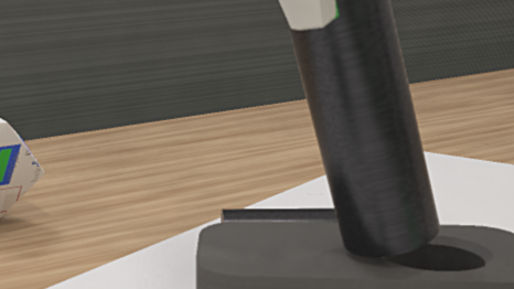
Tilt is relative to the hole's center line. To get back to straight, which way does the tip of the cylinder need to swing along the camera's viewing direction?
Toward the camera
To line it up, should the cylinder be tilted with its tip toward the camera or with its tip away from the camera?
Tilt it 9° with its tip toward the camera.
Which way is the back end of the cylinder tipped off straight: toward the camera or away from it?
The back end is tipped toward the camera.
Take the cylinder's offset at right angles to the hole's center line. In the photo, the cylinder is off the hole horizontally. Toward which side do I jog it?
The right side
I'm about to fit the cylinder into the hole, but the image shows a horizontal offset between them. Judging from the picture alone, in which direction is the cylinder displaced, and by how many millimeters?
Left, 11 mm.
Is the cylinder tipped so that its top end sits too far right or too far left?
left
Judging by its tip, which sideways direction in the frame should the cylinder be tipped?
Left
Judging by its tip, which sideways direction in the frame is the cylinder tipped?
Right
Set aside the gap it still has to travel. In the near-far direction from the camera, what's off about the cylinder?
It's too near the camera.
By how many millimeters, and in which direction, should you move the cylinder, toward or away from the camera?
4 mm away from the camera
